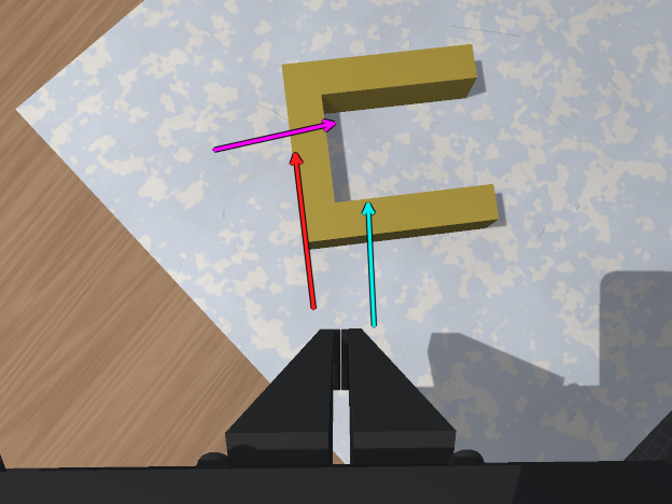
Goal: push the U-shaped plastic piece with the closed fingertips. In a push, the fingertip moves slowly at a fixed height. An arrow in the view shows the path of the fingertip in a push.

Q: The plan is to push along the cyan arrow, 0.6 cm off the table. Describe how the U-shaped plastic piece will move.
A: It slides along with almost no turn.
